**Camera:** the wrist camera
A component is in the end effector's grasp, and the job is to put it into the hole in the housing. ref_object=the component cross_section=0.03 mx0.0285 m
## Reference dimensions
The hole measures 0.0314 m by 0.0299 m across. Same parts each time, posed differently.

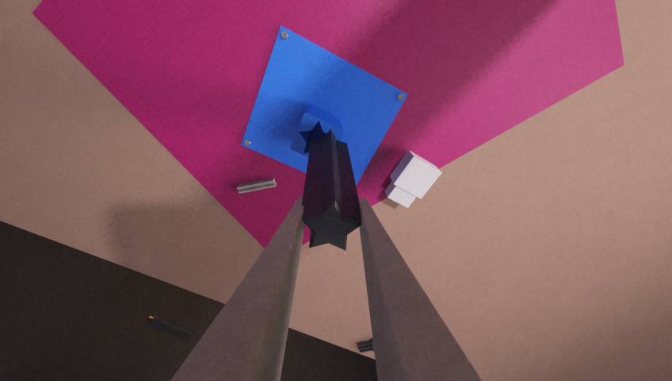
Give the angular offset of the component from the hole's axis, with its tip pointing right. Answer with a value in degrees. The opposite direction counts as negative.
-1

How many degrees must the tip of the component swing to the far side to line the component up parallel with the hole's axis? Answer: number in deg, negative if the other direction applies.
3

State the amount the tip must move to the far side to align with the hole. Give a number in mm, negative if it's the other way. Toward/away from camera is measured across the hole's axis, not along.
-3

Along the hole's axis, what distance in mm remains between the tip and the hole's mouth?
Can't tell exactly at this size: roughly 0 to 15 mm. A closer look would settle it.

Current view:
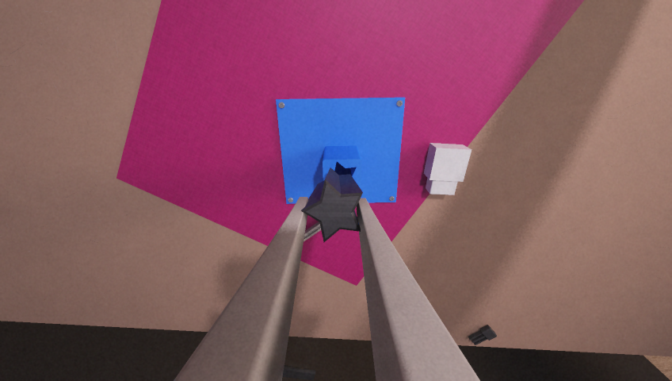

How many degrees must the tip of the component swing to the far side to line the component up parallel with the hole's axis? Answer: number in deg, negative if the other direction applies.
-16

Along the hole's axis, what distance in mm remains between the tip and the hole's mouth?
Can't tell exactly at this size: roughly 2 to 28 mm. A closer look would settle it.

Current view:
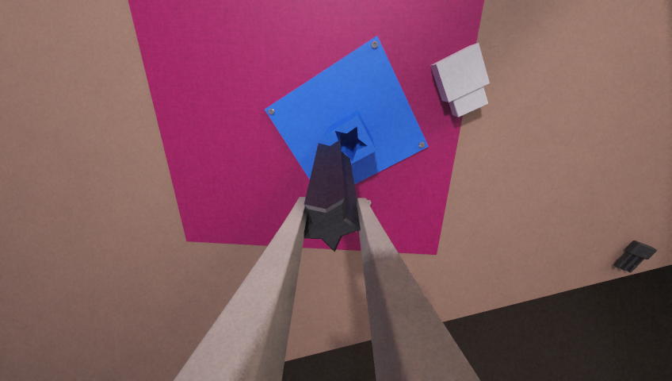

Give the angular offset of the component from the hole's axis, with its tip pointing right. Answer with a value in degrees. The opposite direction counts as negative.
-5

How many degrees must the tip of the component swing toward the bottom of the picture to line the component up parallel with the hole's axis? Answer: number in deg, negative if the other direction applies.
2

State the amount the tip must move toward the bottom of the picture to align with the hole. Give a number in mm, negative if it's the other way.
-8

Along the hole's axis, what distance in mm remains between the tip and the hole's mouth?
Can't tell exactly from nearly end-on: roughly 0 to 22 mm. A look from the side would help.

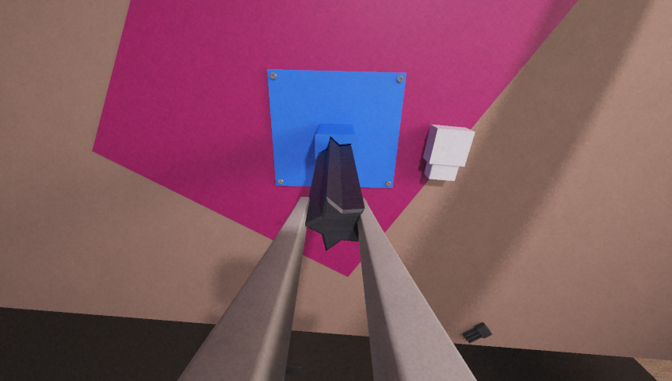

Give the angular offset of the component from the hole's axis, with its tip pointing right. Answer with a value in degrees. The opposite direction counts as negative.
0

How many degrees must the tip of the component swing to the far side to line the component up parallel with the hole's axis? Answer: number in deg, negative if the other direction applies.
0

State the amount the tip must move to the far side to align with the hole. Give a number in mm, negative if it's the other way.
0

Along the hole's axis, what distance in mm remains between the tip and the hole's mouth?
Can't tell exactly at this size: roughly 0 to 14 mm. A closer look would settle it.
